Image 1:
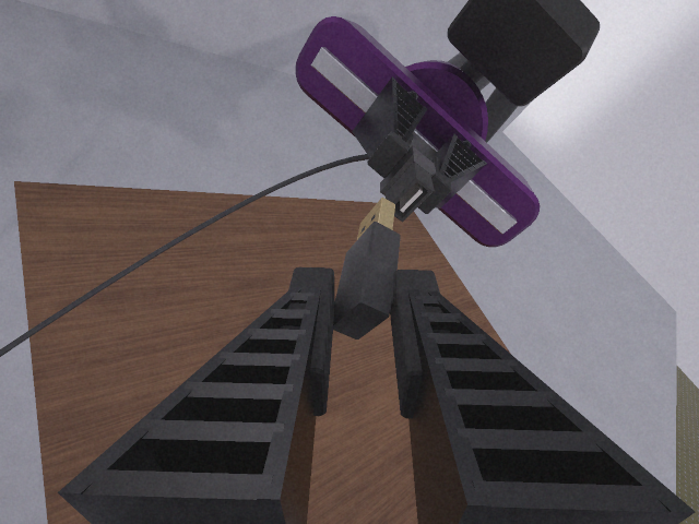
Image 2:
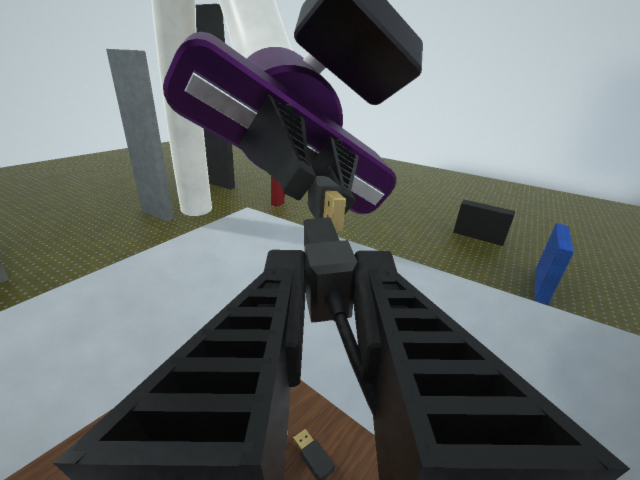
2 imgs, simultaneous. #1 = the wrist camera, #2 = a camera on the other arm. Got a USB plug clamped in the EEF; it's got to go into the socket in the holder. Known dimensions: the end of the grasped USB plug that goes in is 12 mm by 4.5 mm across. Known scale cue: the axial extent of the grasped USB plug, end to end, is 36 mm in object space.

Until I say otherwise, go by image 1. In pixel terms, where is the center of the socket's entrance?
[409, 200]
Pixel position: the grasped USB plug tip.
[377, 213]
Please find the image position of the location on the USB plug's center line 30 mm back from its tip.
[362, 299]
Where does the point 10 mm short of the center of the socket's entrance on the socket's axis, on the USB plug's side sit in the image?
[410, 215]
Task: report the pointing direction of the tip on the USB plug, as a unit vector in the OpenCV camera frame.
[0.16, -0.74, 0.66]
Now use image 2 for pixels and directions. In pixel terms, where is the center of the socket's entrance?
[316, 239]
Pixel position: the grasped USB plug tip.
[338, 215]
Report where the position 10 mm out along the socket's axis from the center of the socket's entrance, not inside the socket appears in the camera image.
[311, 222]
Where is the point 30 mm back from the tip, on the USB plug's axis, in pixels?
[319, 194]
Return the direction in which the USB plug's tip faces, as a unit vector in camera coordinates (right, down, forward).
[0.23, 0.37, -0.90]
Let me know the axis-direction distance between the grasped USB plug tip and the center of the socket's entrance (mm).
17.3 mm
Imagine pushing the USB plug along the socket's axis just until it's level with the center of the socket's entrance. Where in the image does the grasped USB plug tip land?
[350, 243]
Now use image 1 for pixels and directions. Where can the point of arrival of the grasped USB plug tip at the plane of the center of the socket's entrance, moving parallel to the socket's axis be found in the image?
[378, 188]
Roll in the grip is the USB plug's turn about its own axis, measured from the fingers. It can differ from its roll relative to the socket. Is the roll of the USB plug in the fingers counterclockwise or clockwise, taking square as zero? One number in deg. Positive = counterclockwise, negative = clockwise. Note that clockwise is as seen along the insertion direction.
-28
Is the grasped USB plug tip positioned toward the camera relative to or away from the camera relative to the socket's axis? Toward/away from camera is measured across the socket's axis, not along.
toward
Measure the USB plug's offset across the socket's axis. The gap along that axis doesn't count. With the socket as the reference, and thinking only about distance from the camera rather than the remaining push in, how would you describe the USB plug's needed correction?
Further from the camera
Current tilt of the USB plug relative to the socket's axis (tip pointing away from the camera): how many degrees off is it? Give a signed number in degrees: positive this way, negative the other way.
-11
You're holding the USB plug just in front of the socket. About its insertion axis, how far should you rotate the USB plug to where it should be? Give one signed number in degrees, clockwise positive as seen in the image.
+6°
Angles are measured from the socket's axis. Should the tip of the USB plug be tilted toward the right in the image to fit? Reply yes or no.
no
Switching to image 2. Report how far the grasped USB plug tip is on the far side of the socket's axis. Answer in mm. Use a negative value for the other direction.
5.9
